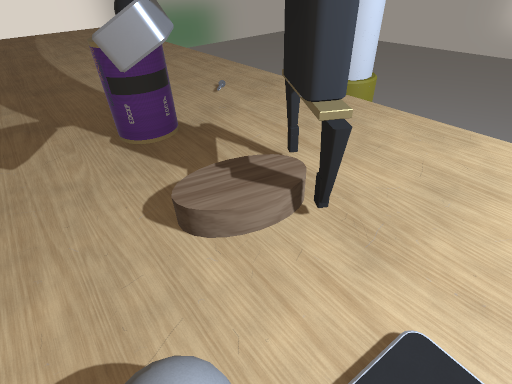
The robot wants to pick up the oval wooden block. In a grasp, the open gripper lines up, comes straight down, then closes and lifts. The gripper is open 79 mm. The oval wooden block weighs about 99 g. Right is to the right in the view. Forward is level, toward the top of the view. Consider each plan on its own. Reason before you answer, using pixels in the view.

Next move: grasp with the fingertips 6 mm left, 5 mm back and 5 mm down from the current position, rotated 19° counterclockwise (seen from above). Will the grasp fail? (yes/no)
Open fingertips: (276, 161) and (326, 204)
Their height above the table: 8 mm
Way in: clear.
The fingers overlap it by 20 mm from their tips.
They meet a corner or a slope.
That's too steep for friction to hold.
Answer: yes

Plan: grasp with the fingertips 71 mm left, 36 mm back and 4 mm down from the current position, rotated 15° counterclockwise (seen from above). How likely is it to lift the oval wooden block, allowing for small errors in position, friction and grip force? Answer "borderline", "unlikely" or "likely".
Open fingertips: (210, 179) and (240, 234)
Their height above the table: 8 mm
Way in: clear.
The fingers overlap it by 19 mm from their tips.
Width at the pads: 65 mm
Once gripped, the pads press on it about 10° from head-on.
Weight: about 99 g
Center of mass: (243, 192), 18 mm horizontally from the middle of where it's gripped
The pads can hold that.
Answer: likely
